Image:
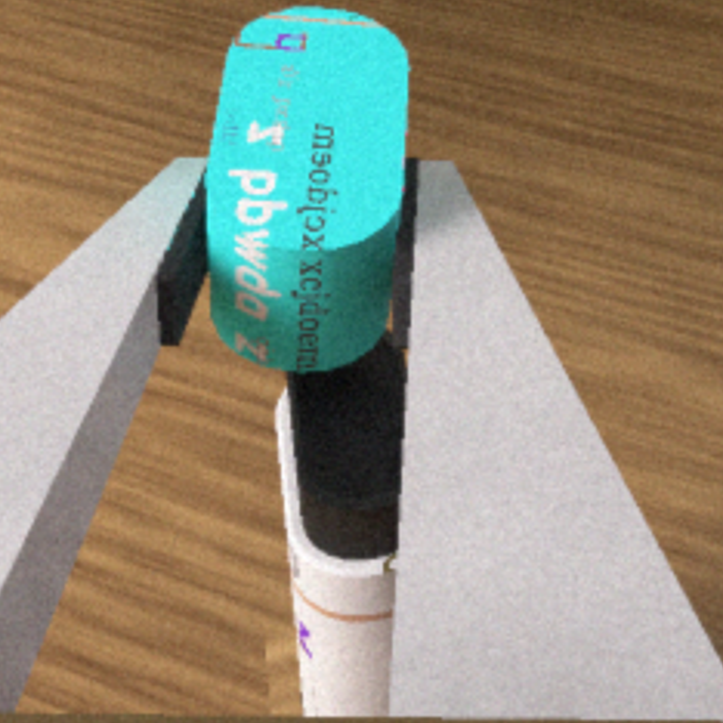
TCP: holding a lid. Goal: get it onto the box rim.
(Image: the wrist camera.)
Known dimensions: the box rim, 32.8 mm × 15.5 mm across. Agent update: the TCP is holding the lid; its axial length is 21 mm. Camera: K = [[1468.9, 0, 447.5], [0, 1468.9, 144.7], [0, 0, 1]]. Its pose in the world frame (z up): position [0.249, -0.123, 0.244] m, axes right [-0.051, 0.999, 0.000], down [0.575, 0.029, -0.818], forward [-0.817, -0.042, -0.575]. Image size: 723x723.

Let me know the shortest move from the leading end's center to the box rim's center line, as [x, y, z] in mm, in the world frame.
[5.9, 5.3, 0.0]

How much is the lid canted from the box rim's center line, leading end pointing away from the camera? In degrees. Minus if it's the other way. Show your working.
Leading end at (307, 243)
20 mm back along its center line: (311, 124)
If it were straight, that would be at (297, 104)
The difference has a component of 17.6 px closer to the camera
At about 4.99 px/mm, that's 17.6 / 4.99 = 3.5 mm
Its back end leans asin(3.5 / 20) = 10° that way, so its leading end points farther from the camera
=> +10

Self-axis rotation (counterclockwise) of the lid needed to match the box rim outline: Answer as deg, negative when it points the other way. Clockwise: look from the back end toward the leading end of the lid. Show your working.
Across its leading end, its midline runs from (220, 237) to (393, 249)
Matched to the box rim, that would run from (219, 248) to (392, 238)
So it's rolled about 10° clockwise
=> +10

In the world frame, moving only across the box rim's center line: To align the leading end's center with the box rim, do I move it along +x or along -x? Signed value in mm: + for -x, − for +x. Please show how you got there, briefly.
Move right ≈ 4.3 mm, along [-0.16, 0.99, 0.00]
Move farther from the camera ≈ -6.7 mm, along [-0.99, -0.16, 0.00]
x: 4.3 × -0.16 + -6.7 × -0.99 = 5.9 mm
=> -5.9

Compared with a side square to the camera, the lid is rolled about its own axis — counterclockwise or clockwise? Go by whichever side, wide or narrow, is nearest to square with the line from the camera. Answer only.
clockwise

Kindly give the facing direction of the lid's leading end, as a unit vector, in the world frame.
[-0.16, -0.10, -0.98]

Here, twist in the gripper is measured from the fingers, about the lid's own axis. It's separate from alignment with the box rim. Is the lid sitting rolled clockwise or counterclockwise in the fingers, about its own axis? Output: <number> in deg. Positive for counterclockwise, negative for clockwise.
0

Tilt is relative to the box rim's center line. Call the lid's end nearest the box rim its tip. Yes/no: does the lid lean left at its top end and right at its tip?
no

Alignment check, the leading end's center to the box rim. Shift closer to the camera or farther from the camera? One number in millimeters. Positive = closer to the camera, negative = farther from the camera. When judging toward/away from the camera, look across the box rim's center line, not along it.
+6.7

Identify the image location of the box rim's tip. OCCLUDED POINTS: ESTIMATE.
(352, 408)

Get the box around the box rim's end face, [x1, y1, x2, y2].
[285, 320, 425, 509]

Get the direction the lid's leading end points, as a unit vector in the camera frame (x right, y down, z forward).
[-0.09, 0.71, 0.70]

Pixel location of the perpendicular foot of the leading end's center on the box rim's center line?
(345, 276)

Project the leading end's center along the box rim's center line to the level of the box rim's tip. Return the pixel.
(316, 373)
